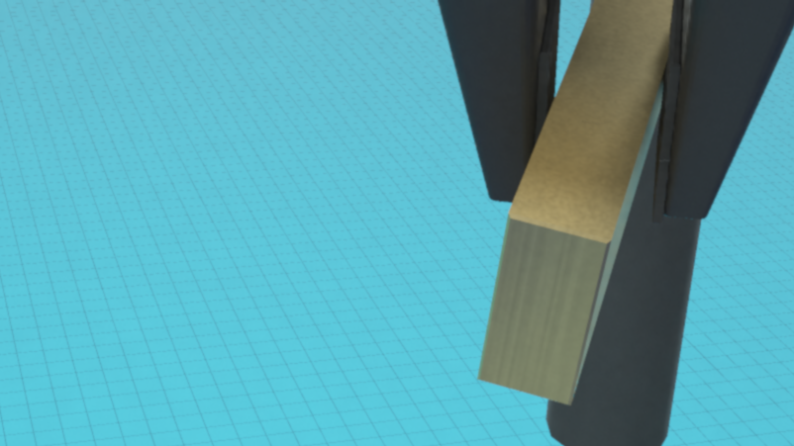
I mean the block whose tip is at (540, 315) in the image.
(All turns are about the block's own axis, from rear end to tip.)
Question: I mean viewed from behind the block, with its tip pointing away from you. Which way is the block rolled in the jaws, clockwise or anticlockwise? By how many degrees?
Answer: anticlockwise, 6.6 deg

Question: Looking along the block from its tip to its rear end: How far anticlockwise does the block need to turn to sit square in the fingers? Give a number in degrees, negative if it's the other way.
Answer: +6.6

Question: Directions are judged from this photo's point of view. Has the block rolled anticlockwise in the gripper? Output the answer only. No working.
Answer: no

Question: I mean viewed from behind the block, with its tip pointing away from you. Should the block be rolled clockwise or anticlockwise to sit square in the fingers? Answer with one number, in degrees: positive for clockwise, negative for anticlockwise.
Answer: +6.6
